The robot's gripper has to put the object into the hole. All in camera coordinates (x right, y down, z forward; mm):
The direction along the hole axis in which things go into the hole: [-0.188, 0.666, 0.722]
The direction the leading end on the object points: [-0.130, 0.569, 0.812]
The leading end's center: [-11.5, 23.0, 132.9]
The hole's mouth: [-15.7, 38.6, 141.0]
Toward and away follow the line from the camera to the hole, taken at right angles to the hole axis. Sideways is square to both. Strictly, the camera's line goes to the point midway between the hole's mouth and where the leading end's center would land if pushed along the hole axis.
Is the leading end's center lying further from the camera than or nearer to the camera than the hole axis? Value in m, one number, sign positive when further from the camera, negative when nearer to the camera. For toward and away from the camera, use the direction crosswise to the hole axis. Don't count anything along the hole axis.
0.0061
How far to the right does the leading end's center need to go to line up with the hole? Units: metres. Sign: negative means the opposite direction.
-0.0003
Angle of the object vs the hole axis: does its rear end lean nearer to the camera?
Yes
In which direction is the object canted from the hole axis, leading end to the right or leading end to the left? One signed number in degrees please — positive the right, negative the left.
2
